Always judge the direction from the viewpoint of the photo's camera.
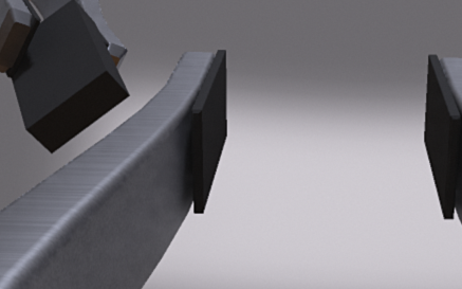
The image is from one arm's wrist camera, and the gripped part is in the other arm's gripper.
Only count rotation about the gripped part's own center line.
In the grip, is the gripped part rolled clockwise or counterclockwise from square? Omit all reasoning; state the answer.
clockwise
